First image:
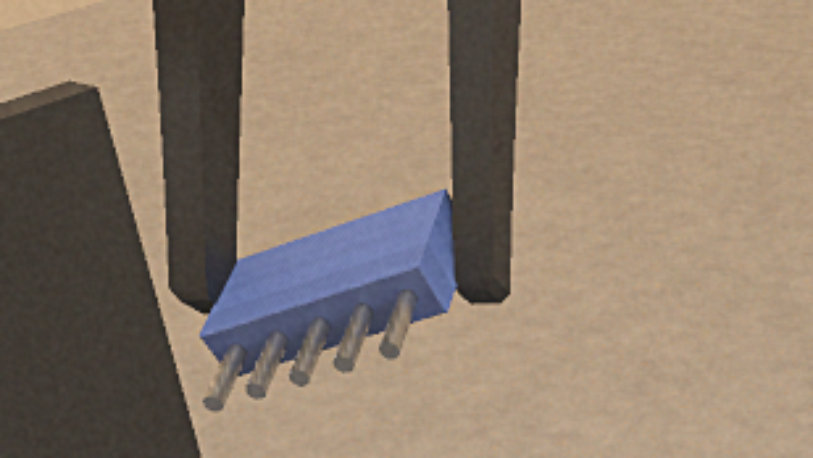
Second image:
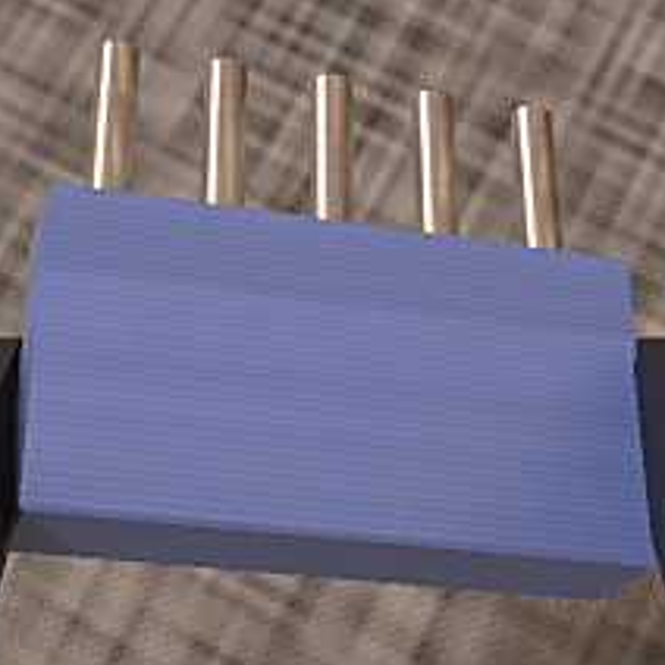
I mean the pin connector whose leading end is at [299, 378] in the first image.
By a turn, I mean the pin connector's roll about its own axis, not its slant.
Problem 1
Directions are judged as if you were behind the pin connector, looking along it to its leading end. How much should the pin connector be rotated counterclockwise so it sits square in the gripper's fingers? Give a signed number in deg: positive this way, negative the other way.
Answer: 16
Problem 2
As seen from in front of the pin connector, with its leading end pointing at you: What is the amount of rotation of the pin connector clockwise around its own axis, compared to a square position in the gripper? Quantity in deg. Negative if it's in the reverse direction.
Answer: -16
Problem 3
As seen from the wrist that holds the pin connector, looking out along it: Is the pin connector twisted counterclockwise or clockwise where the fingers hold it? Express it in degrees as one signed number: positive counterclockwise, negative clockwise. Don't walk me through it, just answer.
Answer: -16
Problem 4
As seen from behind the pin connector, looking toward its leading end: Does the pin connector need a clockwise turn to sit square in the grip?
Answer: no
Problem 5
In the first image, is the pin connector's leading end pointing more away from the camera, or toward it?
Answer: toward
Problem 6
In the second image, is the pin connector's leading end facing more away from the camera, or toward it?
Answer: away
